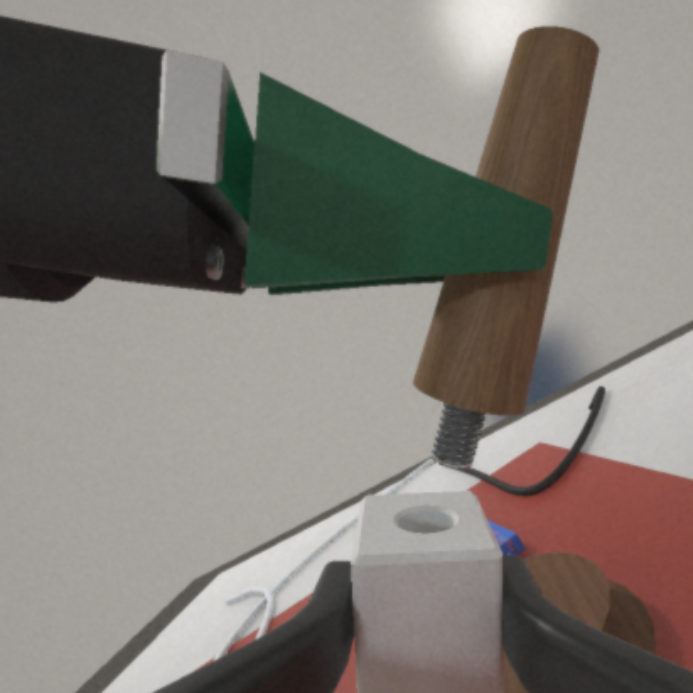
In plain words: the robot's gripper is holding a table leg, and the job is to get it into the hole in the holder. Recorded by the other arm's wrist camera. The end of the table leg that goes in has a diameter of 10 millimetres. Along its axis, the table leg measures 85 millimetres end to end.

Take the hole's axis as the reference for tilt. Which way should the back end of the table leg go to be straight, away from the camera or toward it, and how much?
Away from the camera, 4.6 degrees.

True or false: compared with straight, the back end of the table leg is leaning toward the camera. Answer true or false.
true

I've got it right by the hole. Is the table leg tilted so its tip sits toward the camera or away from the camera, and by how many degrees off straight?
Tip away from the camera, 4.6°

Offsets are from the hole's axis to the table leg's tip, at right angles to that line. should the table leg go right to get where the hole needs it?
no

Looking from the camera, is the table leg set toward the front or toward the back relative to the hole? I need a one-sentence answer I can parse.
It is set toward the back.

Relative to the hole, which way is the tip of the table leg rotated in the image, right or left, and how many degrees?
Left, 14.4 degrees

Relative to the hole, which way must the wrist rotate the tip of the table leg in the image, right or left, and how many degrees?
Right, 14.4 degrees
